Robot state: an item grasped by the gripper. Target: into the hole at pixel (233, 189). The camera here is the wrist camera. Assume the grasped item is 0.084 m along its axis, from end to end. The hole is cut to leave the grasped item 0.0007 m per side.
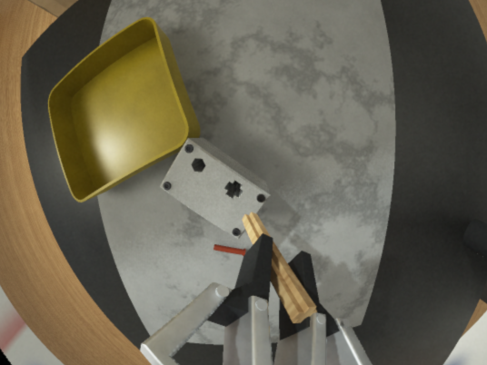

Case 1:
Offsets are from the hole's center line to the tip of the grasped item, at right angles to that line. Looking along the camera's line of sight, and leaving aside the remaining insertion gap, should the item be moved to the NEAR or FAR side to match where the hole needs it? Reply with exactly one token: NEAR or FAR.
NEAR

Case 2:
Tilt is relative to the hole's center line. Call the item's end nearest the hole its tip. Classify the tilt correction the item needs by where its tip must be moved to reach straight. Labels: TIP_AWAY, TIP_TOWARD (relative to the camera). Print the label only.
TIP_AWAY

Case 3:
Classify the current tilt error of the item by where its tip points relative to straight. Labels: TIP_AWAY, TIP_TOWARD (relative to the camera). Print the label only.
TIP_TOWARD

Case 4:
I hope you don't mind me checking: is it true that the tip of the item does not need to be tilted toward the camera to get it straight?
Yes

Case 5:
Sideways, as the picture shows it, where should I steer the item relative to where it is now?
Further left

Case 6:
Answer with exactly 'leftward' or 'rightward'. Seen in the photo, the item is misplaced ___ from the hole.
rightward

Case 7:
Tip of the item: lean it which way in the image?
Right
